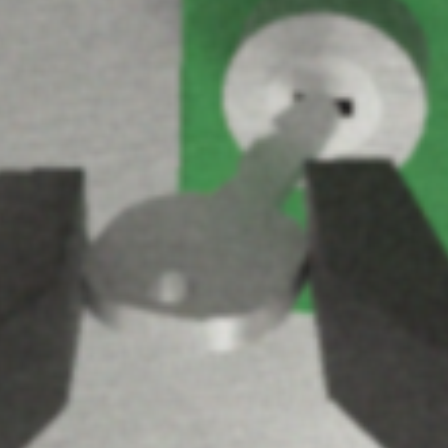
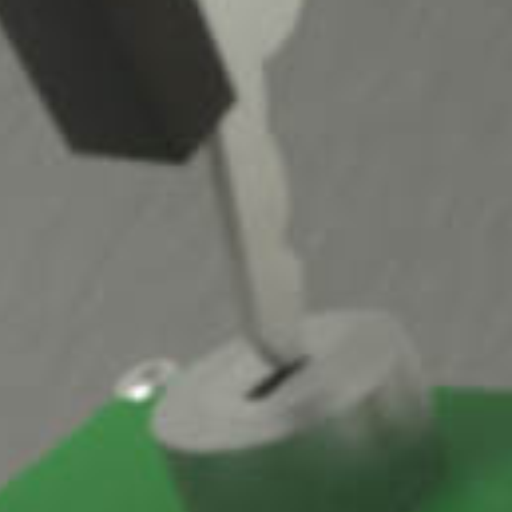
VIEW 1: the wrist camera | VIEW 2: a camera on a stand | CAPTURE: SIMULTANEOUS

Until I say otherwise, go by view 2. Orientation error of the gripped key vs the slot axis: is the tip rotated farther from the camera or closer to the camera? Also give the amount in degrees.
closer, 9°

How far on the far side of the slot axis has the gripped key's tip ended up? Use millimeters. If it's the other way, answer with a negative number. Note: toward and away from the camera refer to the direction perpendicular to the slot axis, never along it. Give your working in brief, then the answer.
View 2: tip at (285, 362), slot at (278, 378)
View 1: tip at (321, 100), slot at (323, 105)
Let g be the gap along the axis, d the offset away from view 2's camera, and s the offset to the right in view 2
s ≈ 1.0 mm
In view 2 it looks 0.9 mm out along the axis: 0.92 g + 0.4 d = 0.9
In view 1 it looks -0.3 mm across the axis (right is positive): -0.54 d - 0.84 s = -0.3
Solving: g = 1.4 mm, d = -1.0 mm
=> -1.0

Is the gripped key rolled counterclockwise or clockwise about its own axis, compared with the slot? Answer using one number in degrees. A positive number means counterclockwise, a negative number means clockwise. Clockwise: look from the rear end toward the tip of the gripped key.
3

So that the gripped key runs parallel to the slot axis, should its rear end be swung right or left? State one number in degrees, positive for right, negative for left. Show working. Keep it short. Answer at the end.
Tip at (285, 362)
20 mm back along its center line: (236, 109)
If it were straight, that would be at (197, 131)
The difference has a component of 44.7 px right
At about 13.44 px/mm, that's 44.7 / 13.44 = 3.3 mm
Its rear end leans asin(3.3 / 20) = 9° that way, so its tip points left
=> -9
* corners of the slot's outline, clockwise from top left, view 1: (293, 92), (354, 98), (353, 118), (292, 111)
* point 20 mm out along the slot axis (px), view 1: (299, 207)
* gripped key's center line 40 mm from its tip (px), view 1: (157, 318)
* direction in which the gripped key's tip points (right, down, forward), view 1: [0.38, -0.40, 0.83]
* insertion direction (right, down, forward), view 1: [0.17, -0.43, 0.89]
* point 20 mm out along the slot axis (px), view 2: (190, 149)
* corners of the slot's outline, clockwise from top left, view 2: (241, 399), (293, 356), (314, 357), (262, 400)
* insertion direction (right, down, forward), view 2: [0.35, 0.80, 0.48]
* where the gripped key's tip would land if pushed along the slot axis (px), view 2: (291, 378)
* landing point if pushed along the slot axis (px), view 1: (322, 94)

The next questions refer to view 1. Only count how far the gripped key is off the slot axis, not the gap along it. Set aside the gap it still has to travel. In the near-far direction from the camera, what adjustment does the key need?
Move it farther from the camera.
